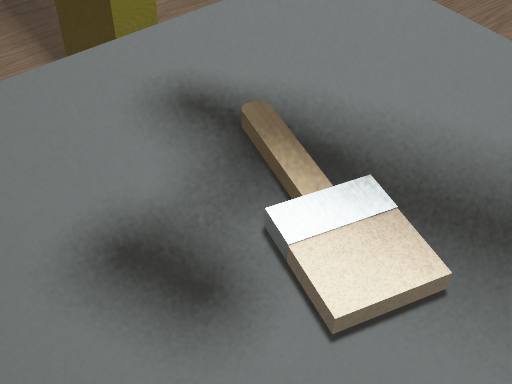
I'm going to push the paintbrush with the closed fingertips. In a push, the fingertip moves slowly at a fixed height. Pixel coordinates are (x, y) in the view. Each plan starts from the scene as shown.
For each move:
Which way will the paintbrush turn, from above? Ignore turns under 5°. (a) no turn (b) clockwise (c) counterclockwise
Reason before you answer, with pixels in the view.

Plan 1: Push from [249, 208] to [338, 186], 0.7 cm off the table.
Center of mass: [328, 213]
Looking along the push, its line passes 1.6 cm left of the center of mass.
Pushing on the left turns it clockwise.
Answer: b

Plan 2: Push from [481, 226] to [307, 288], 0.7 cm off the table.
Center of mass: [328, 213]
Looking along the push, its line passes 3.9 cm left of the center of mass.
Pushing on the left turns it clockwise.
Answer: b

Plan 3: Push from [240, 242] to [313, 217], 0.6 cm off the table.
Center of mass: [328, 213]
The line of the push goes through the center of mass.
That leaves almost no lever to turn it.
Answer: a

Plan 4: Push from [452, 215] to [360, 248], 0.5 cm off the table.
Center of mass: [328, 213]
Looking along the push, its line passes 2.6 cm left of the center of mass.
Pushing on the left turns it clockwise.
Answer: b

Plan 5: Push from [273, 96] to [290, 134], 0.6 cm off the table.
Center of mass: [328, 213]
Looking along the push, its line passes 0.1 cm right of the center of mass.
That leaves almost no lever to turn it.
Answer: a
